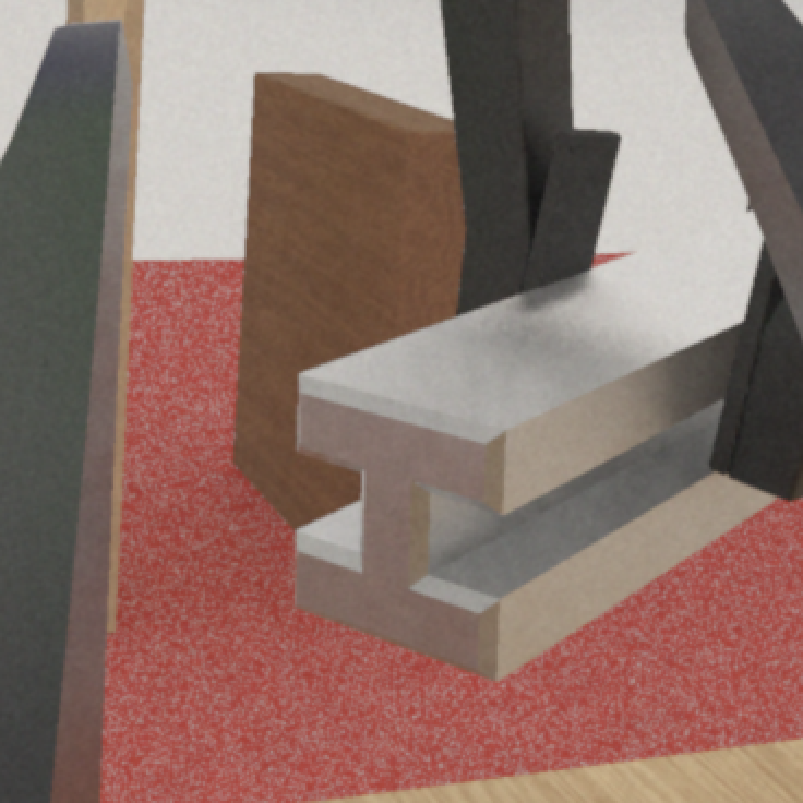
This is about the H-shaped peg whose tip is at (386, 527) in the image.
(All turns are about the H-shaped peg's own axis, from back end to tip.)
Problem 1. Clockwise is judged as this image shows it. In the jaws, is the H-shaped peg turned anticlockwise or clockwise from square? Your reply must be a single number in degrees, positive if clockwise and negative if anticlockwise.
-6

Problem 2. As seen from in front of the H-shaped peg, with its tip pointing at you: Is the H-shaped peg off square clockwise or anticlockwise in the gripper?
Anticlockwise

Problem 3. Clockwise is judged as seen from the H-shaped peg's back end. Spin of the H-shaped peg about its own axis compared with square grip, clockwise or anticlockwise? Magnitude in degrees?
Clockwise, 6°

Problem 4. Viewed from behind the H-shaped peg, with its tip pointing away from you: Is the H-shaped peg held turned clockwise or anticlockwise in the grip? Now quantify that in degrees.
Clockwise, 6°
